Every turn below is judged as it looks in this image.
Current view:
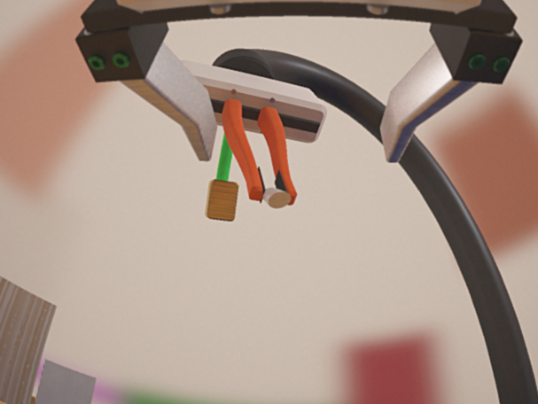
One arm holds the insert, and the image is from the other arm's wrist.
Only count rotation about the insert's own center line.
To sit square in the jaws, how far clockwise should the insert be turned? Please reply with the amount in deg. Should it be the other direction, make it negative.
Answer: +27
